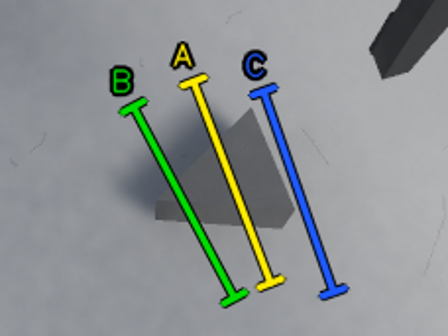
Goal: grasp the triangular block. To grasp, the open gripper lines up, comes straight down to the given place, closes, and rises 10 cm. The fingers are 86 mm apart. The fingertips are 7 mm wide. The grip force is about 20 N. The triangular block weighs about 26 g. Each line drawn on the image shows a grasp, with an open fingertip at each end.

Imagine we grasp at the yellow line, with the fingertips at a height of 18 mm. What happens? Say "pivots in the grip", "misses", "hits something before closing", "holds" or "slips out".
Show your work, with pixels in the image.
Open fingertips: [193, 81] and [270, 283]
Way in: clear.
The fingers overlap it by 10 mm from their tips.
Width at the pads: 31 mm
Once gripped, the pads press on it about 25° from head-on.
Weight: about 26 g
Center of mass: [230, 183], 0 mm horizontally from the middle of where it's gripped
The pads can hold that.
Answer: holds
